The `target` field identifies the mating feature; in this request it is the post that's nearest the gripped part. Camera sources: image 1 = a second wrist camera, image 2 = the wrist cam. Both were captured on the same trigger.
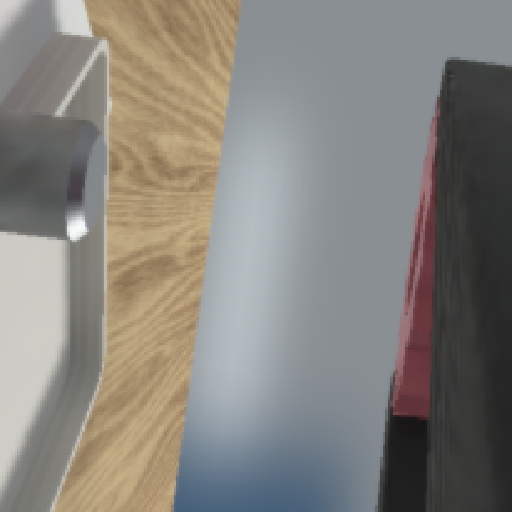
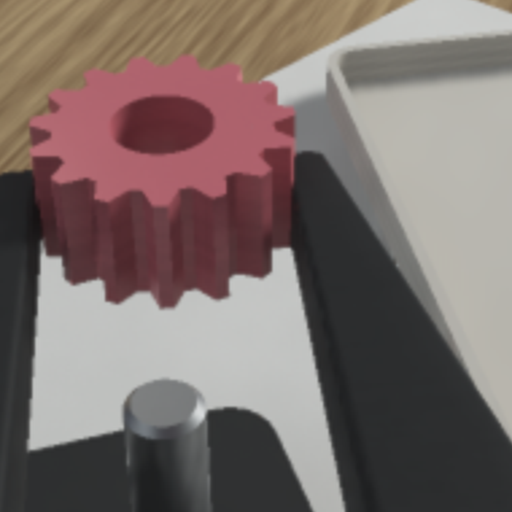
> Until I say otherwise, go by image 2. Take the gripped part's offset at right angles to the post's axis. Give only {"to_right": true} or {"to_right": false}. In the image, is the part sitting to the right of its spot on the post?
{"to_right": true}

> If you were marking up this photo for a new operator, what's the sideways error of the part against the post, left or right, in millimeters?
Right, 2.2 mm
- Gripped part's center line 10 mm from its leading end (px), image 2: [163, 154]
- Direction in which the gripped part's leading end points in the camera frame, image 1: [-0.99, -0.15, -0.02]

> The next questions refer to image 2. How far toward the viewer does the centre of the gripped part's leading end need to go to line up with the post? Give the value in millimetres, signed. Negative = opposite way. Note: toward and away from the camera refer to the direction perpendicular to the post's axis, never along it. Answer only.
-1.6
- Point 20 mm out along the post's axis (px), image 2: [154, 286]
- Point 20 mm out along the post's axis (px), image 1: [307, 210]
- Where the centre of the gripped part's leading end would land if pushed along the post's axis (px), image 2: [180, 409]

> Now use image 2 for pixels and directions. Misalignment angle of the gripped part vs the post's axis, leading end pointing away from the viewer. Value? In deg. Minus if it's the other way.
2

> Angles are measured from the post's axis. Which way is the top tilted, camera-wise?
Toward the camera.
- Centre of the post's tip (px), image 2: [163, 402]
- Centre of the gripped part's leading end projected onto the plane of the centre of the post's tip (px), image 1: [90, 210]
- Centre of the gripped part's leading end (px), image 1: [415, 252]
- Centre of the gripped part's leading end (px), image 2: [168, 223]
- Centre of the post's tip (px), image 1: [95, 182]

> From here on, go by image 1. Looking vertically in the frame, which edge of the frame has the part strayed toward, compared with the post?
The bottom edge

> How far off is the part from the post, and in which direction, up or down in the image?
2.6 mm down
